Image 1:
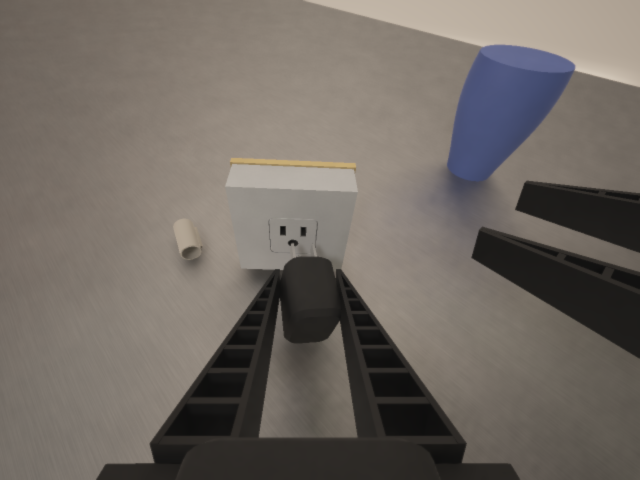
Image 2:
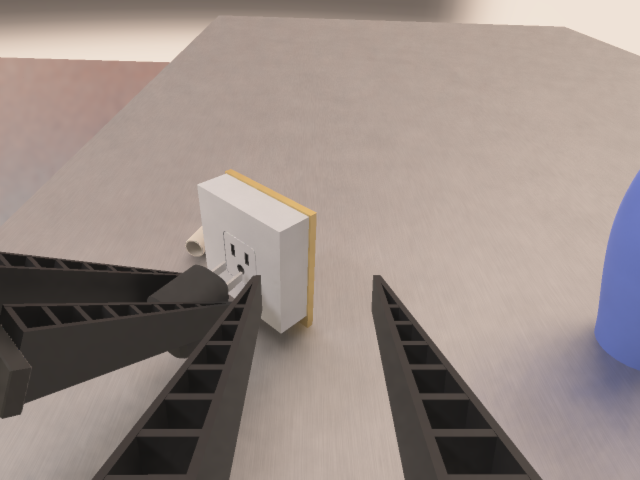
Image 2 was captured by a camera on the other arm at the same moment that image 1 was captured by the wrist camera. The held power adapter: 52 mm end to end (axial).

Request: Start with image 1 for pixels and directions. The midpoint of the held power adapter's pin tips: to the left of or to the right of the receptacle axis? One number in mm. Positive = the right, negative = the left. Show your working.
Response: Tip at (300, 251), receptacle at (293, 236)
Gap along the axis ≈ 9.2 mm
Pushed straight in, it lands at (300, 240)
Its miss has a component of 7.7 px to the right
Scale that way ≈ 1.57 px/mm
Offset = 7.7 / 1.57 = 4.9 mm
Final answer: 4.9
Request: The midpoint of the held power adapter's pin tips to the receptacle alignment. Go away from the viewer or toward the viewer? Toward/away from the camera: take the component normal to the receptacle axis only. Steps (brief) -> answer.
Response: Image 1: tip at (300, 251), receptacle at (293, 236)
Image 2: tip at (233, 276), receptacle at (240, 261)
Let g be the gap along the axis, d the offset away from image 1's camera, and s the offset to the right in image 1
s ≈ 4.9 mm
In image 1 it looks 8.9 mm out along the axis: 0.73 g + 0.69 d - 0.01 s = 8.9
In image 2 it looks 5.7 mm across the axis (down is positive): 0.73 d + 0.69 s = 5.7
Solving: g = 9.3 mm, d = 3.2 mm
Final answer: Toward
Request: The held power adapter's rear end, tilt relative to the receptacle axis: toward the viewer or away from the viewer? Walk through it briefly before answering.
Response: If it were straight, the held power adapter would be seen about 49° from end-on
It's seen about 53° from end-on
Its rear end leans 53 - 49 = 4° away from the viewer, so its tip points toward the viewer
Final answer: Away
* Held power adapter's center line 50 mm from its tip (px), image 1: (313, 327)
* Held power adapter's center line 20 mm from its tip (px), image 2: (208, 296)
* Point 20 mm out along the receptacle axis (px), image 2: (212, 276)
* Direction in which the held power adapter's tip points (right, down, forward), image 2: [0.56, -0.48, 0.67]
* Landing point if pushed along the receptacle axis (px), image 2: (245, 269)
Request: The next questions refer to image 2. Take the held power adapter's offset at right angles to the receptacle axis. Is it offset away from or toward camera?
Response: Toward
